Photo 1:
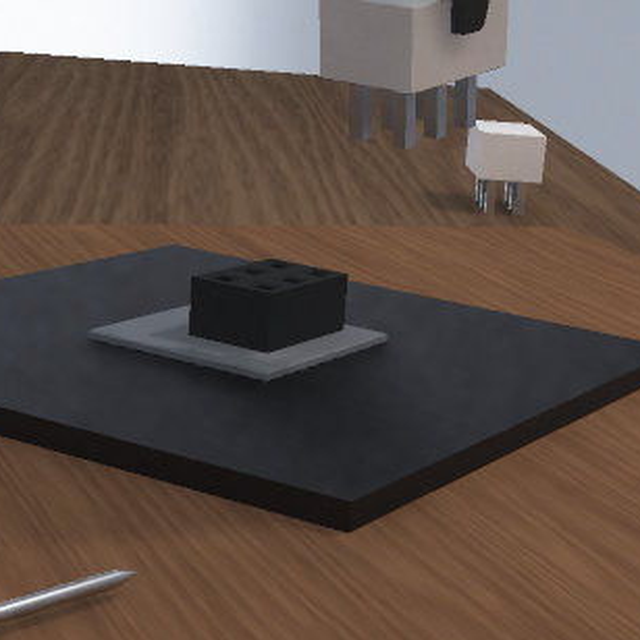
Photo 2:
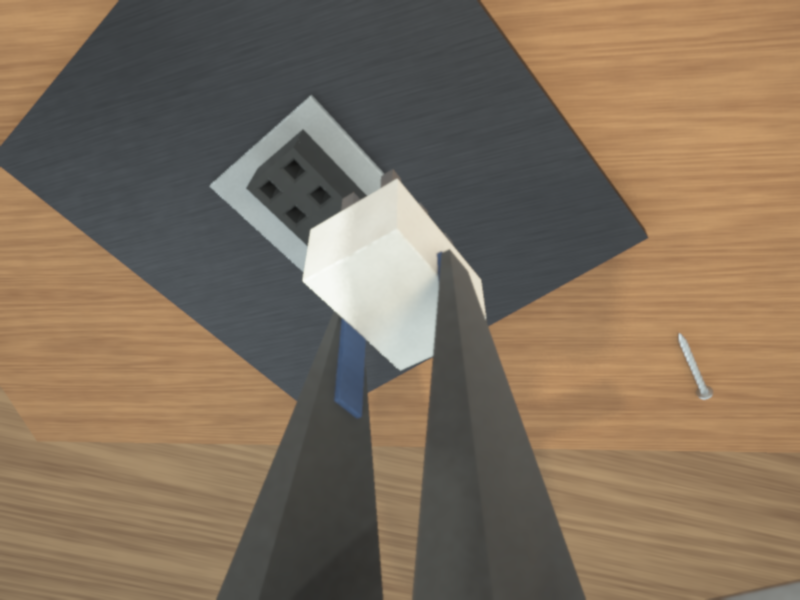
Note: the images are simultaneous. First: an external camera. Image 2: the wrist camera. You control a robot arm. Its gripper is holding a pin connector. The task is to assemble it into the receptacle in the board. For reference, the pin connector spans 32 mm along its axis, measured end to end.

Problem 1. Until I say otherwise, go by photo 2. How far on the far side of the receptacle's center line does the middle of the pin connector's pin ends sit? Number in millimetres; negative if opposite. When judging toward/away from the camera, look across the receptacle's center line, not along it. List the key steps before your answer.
Photo 2: leading end at (398, 220), receptacle at (307, 206)
Photo 1: leading end at (413, 132), receptacle at (271, 275)
Let g be the gap along the axis, d the offset away from photo 2's camera, and s the offset to the right in photo 2
s ≈ 26.7 mm
In photo 2 it looks -5.9 mm out along the axis: 0.54 g + 0.84 d - 0.09 s = -5.9
In photo 1 it looks 34.8 mm out along the axis: 0.98 g - 0.21 s = 34.8
Solving: g = 41.2 mm, d = -30.7 mm
So: -30.7
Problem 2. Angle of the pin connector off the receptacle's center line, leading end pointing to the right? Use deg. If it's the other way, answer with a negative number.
-7
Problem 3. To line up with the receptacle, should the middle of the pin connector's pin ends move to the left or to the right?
left
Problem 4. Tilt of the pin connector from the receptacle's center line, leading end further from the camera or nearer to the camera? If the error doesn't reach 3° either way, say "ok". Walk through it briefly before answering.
Leading end at (398, 220)
30 mm back along its center line: (398, 301)
If it were straight, that would be at (386, 290)
The difference has a component of 7.9 px further from the camera
At about 3.51 px/mm, that's 7.9 / 3.51 = 2.3 mm
Its back end leans asin(2.3 / 30) = 4° that way, so its leading end points nearer to the camera
So: nearer
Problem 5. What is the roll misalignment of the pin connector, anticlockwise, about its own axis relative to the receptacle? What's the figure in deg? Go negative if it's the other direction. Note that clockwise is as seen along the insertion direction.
-6
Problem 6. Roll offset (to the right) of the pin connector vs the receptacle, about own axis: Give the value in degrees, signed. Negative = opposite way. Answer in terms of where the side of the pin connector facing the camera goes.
6
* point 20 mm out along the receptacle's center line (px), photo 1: (276, 195)
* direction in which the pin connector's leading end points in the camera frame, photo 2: [0.00, -0.70, 0.72]
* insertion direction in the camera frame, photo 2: [0.09, -0.61, 0.78]
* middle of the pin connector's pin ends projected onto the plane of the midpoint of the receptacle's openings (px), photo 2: (411, 151)
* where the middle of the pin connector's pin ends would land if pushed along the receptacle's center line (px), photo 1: (397, 308)
